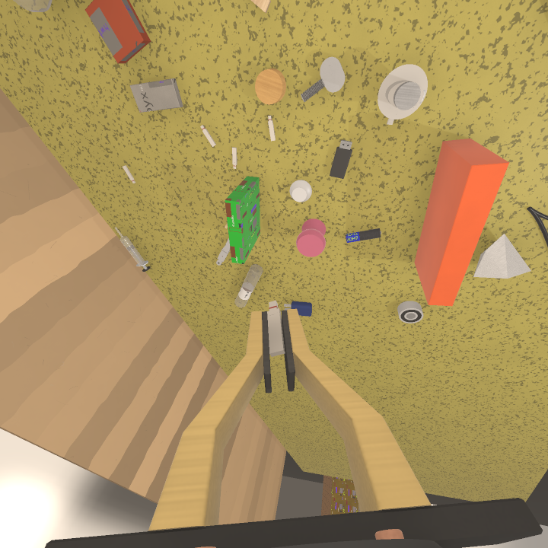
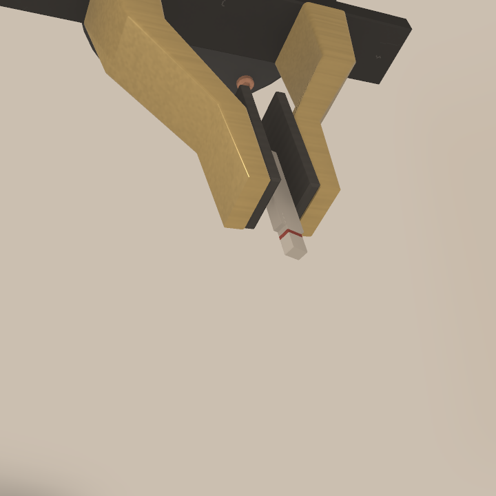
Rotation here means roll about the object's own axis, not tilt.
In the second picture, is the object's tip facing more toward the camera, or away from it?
toward
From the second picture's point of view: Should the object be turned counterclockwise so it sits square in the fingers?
yes
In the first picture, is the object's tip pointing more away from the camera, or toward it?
away
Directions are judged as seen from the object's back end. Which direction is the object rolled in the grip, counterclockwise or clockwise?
counterclockwise
